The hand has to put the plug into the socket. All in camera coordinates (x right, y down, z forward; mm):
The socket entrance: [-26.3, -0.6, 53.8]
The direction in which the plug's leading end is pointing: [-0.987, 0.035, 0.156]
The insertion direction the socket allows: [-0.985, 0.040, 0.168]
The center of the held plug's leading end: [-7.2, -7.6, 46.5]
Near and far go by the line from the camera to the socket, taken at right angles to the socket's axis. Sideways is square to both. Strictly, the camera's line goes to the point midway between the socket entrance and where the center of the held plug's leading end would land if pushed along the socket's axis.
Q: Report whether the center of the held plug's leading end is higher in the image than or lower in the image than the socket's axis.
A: higher

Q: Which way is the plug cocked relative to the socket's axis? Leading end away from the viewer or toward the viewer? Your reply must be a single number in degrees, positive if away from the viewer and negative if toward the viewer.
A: -1

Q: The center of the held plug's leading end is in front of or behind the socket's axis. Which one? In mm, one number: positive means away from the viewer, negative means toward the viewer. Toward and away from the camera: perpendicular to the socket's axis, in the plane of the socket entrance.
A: -3.3
